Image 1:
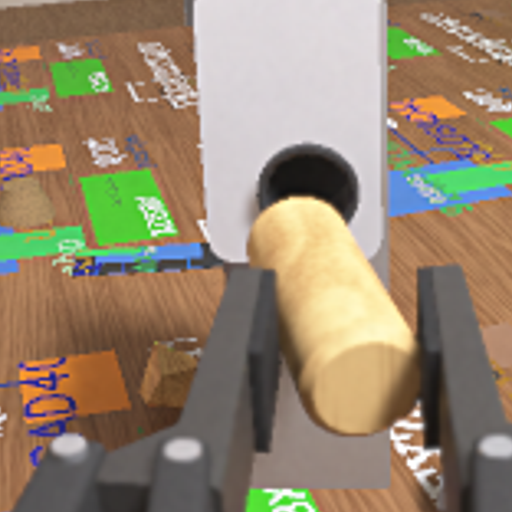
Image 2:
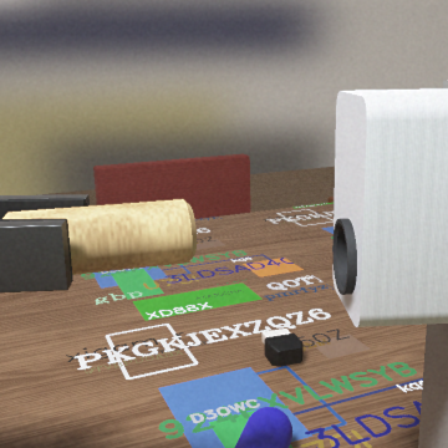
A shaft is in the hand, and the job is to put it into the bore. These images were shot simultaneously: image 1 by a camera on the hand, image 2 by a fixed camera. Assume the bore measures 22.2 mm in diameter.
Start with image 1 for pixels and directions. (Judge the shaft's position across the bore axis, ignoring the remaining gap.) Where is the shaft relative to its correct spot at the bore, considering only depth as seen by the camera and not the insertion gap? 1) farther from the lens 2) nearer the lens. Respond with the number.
2
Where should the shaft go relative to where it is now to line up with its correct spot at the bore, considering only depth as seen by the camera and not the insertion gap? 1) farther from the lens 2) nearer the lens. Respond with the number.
1
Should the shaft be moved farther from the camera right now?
Yes
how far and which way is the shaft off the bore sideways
1.5 mm left
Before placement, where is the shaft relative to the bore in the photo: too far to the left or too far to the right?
It's too far to the left.
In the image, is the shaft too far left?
Yes
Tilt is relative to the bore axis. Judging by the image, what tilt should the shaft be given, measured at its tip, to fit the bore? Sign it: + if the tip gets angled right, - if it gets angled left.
14°
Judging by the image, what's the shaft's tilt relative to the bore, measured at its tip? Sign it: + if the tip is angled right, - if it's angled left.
-14°
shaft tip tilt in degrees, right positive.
-14
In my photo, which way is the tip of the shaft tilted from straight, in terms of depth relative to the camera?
Away from the camera
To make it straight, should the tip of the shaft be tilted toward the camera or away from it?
The tip should be tilted 3° toward the camera.
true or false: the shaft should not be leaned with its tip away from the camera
true
